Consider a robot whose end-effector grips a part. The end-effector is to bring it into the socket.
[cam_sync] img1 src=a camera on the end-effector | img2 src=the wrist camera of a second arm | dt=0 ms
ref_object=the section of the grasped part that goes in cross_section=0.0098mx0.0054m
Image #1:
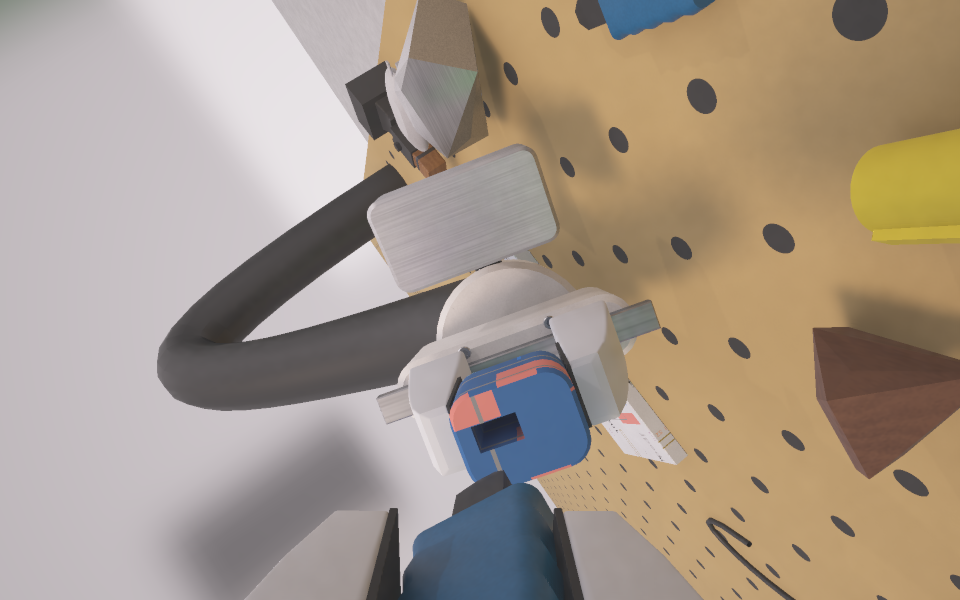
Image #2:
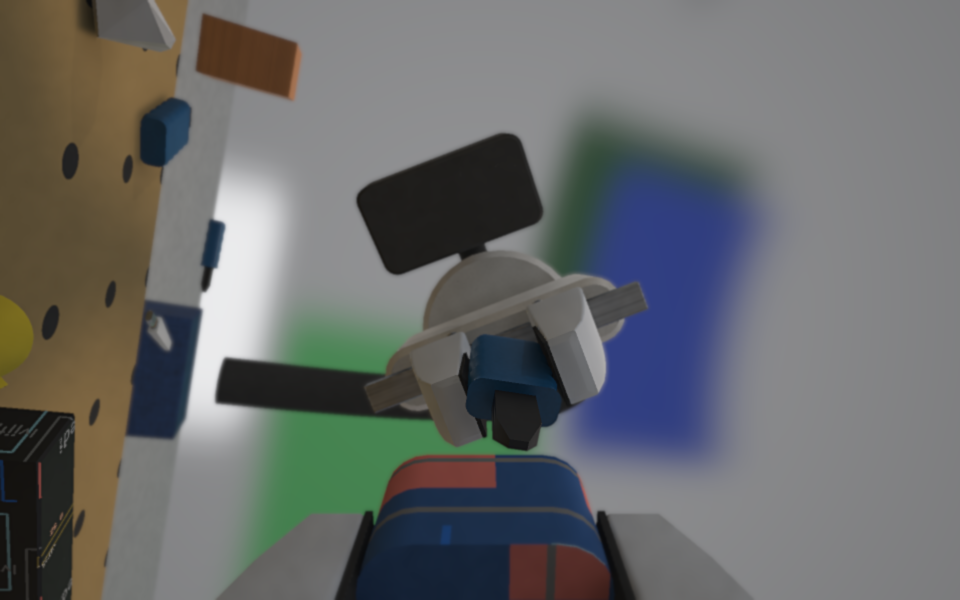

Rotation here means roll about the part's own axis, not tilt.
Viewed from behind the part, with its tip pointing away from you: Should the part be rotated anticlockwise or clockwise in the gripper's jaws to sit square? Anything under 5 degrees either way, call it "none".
clockwise

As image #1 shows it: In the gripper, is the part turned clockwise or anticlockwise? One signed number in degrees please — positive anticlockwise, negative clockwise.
30

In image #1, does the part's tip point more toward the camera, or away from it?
away
